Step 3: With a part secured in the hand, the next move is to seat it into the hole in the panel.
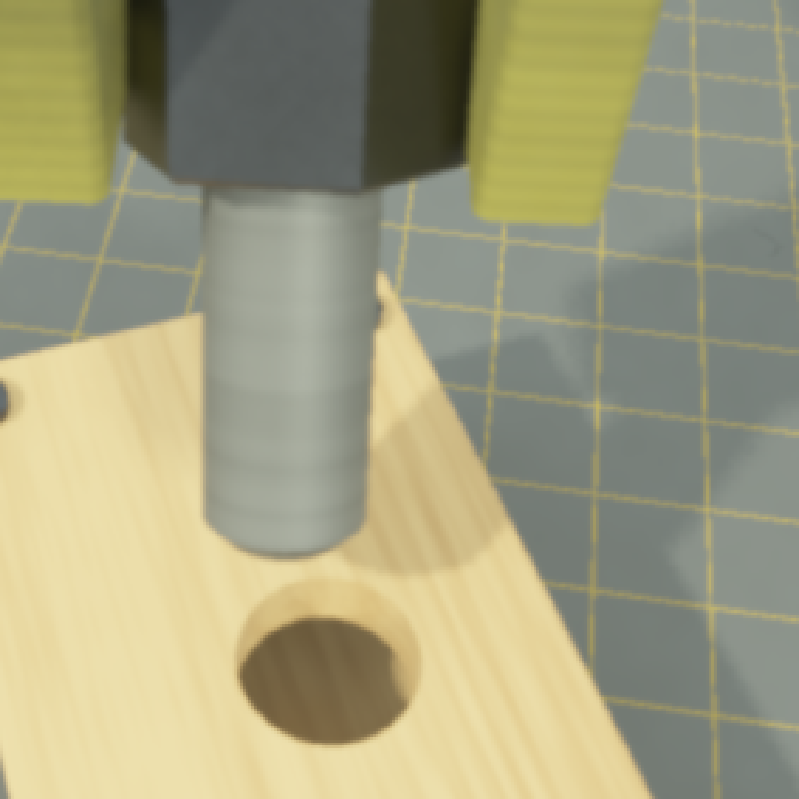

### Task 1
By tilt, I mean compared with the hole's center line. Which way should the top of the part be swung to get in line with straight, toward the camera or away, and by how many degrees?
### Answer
Toward the camera, 31°

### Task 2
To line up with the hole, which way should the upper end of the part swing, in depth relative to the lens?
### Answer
Toward the lens

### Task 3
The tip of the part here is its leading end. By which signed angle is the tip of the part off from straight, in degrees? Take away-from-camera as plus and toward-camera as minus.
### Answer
-31°

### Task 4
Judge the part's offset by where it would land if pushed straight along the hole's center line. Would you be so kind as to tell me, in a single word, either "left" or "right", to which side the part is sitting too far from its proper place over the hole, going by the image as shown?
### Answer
left

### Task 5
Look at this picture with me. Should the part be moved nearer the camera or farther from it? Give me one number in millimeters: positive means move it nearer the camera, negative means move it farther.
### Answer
+5.9 mm

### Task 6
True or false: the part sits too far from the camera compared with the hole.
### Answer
True

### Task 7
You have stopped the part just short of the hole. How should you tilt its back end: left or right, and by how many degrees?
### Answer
Right, 3°

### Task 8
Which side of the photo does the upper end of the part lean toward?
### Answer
The left.

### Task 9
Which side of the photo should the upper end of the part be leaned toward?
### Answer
The right.
